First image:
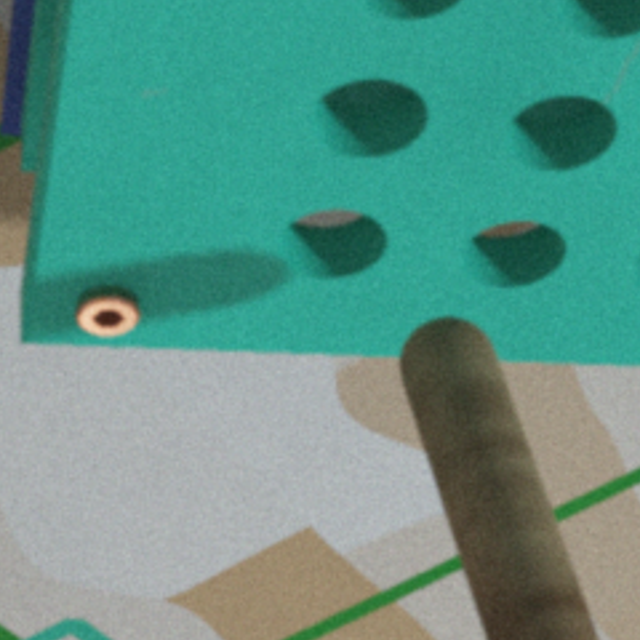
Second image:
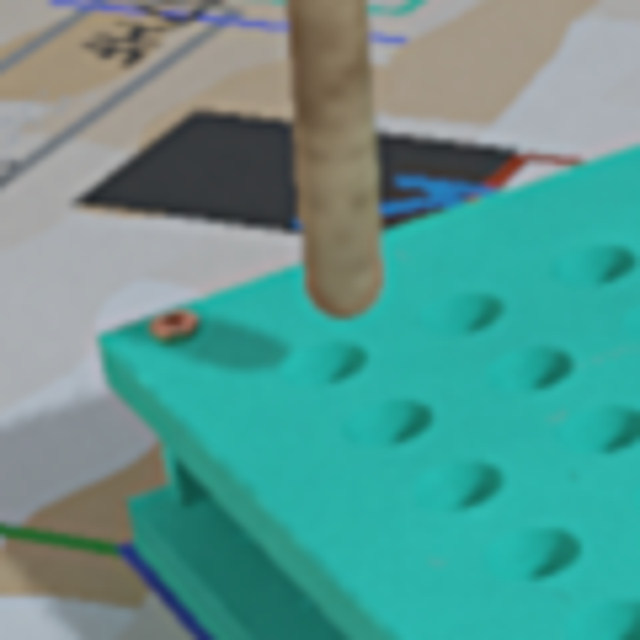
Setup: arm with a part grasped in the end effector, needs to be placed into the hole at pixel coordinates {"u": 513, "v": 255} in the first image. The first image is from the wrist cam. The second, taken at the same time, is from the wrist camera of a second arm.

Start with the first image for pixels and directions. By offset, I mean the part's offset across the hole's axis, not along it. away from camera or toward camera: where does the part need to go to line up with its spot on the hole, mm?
away from camera, 2.5 mm
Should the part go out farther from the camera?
Yes
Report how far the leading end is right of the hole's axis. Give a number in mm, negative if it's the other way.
-6.2
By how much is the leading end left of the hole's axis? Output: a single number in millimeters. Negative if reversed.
6.2
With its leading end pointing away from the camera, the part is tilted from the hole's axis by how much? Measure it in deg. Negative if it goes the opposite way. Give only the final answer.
-1
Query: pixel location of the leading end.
(435, 328)
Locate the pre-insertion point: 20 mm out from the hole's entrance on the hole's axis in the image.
(553, 490)
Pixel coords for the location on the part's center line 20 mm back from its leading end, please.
(519, 572)
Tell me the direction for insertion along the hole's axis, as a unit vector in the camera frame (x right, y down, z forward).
[-0.18, -0.79, 0.59]
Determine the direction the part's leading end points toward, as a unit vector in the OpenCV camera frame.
[-0.34, -0.76, 0.56]
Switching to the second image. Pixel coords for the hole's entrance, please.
(387, 422)
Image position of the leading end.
(345, 312)
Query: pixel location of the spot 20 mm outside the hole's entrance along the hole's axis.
(350, 199)
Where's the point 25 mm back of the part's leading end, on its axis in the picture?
(329, 47)
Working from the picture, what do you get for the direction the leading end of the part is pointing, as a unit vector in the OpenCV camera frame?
[0.03, 0.93, 0.36]
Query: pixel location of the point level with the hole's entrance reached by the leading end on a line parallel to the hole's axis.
(358, 390)
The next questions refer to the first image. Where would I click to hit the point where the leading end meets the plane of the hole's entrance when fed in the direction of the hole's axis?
(424, 246)
